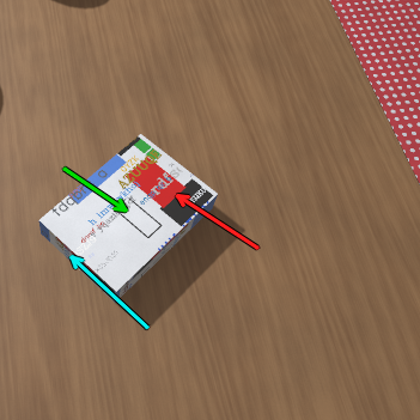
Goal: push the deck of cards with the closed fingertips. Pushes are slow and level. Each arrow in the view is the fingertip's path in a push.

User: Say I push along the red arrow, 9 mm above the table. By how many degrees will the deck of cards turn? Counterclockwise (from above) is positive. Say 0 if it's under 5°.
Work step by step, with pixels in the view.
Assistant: The push goes from (257, 247) to (177, 195).
In the view, it goes mostly left.
The center of mass is at (128, 214).
The push's line passes above the center of mass.
Pushing left, above the center of mass, turns it counterclockwise.
Answer: 26
